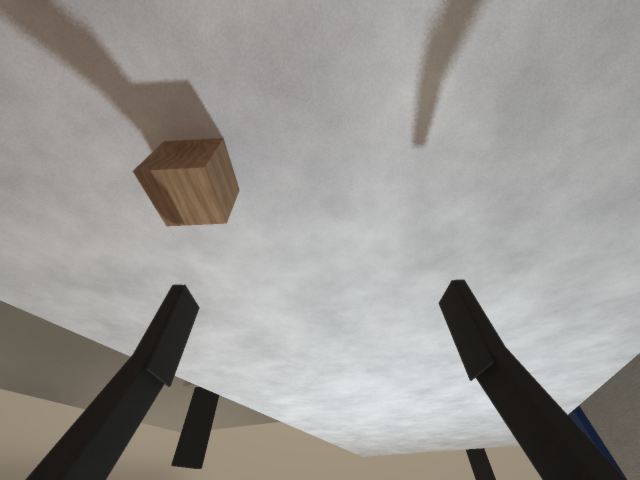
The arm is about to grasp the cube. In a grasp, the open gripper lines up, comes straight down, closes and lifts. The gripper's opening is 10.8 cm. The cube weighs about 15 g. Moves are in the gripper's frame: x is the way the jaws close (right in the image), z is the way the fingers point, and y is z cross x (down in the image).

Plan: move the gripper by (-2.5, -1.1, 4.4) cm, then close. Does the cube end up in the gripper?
No

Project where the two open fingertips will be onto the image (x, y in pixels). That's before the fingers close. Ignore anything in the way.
(166, 213) and (373, 210)

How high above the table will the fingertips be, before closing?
1.6 cm

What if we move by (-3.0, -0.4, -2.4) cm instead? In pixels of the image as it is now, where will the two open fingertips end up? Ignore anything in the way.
(78, 350) and (386, 344)

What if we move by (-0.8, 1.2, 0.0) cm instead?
(184, 311) and (418, 307)

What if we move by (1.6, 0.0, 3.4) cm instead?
(246, 240) and (451, 236)

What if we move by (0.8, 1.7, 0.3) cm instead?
(224, 310) and (447, 306)
